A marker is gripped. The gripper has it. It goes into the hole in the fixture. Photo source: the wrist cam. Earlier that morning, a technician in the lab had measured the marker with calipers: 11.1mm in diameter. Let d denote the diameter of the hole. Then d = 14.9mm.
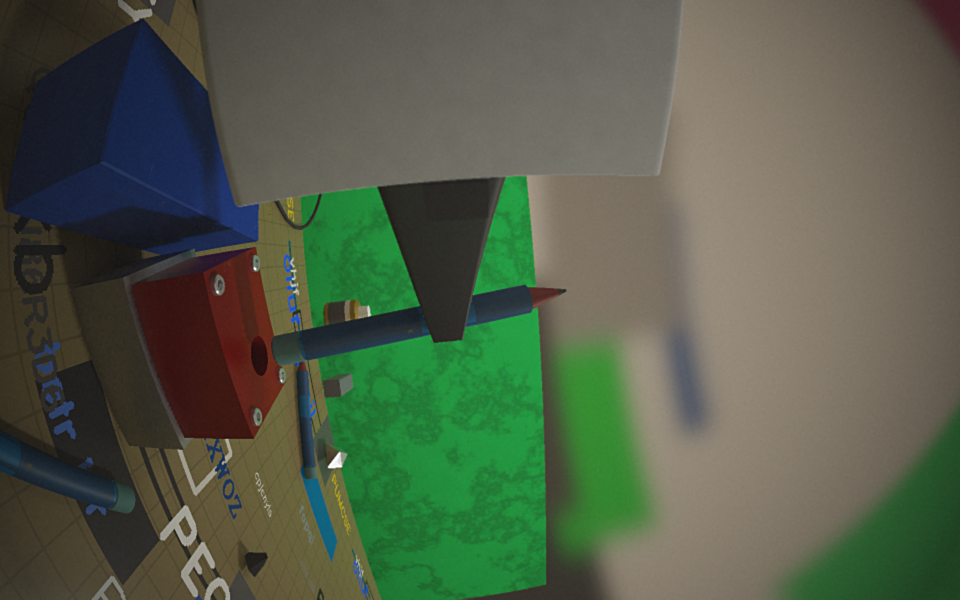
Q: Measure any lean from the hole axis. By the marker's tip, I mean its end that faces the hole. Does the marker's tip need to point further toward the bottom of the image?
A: No
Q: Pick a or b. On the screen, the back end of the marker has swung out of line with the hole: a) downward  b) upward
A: b
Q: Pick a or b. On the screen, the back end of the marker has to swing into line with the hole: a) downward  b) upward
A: a
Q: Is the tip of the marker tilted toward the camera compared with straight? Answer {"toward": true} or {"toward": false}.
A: {"toward": true}
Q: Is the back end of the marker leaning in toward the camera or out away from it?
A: away
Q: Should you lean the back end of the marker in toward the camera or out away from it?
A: toward
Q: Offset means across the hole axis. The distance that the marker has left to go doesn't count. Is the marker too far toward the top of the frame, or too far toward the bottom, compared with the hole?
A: Too far toward the top
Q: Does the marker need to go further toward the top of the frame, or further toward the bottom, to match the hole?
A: Further toward the bottom
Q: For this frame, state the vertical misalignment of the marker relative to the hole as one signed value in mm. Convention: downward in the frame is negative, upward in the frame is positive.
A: +1.2 mm
